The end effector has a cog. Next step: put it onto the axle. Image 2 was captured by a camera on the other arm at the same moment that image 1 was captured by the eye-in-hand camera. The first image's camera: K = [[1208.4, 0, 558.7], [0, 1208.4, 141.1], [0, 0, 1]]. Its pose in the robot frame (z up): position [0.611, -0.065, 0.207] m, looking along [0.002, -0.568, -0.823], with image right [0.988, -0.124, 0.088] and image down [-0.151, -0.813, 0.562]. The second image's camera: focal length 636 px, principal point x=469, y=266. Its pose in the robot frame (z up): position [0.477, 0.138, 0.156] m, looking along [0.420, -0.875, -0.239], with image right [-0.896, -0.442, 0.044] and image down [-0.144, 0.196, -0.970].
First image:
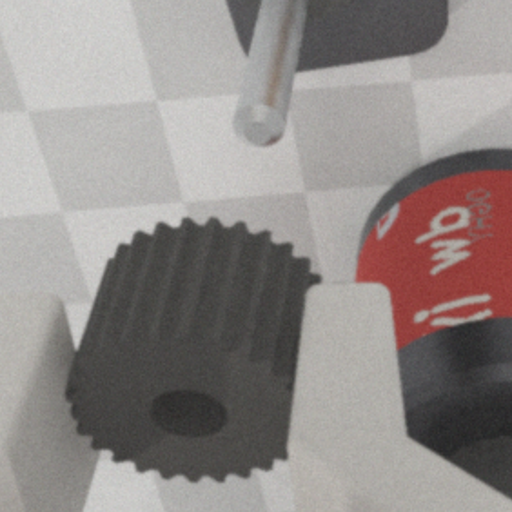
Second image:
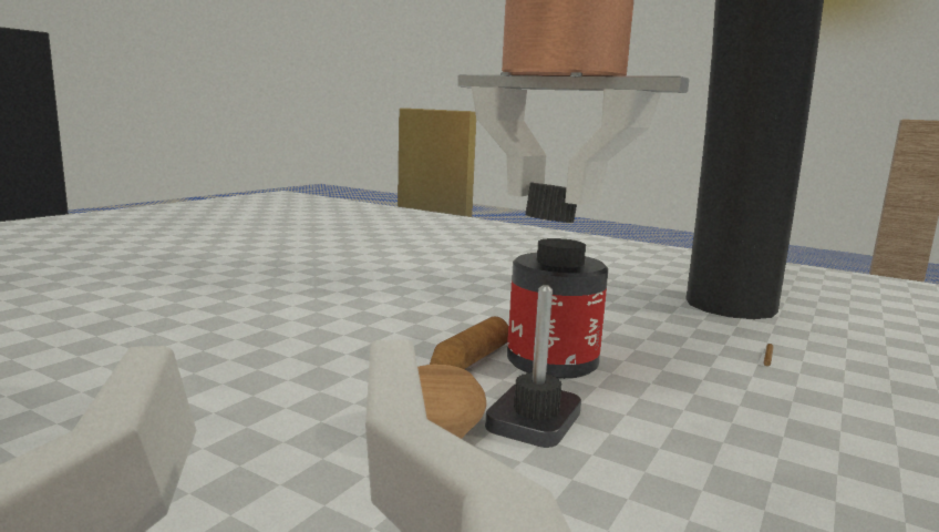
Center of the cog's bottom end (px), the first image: x=216, y=294
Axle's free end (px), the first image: x=257, y=133
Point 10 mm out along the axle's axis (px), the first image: x=247, y=178
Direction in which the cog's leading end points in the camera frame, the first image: [-0.04, -0.65, 0.76]
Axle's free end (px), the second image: x=545, y=286
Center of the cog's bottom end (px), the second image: x=549, y=218
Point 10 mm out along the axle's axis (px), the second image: x=547, y=266
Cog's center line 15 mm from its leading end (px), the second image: x=554, y=186
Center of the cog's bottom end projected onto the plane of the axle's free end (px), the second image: x=544, y=286
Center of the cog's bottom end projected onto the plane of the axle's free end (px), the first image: x=254, y=121
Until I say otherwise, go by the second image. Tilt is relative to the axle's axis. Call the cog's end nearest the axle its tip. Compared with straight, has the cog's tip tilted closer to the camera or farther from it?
Closer to the camera.
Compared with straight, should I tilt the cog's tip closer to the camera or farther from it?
Farther from the camera.
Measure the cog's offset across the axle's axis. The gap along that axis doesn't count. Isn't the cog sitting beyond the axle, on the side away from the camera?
No
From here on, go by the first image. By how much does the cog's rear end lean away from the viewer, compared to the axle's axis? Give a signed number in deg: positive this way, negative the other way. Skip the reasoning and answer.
7
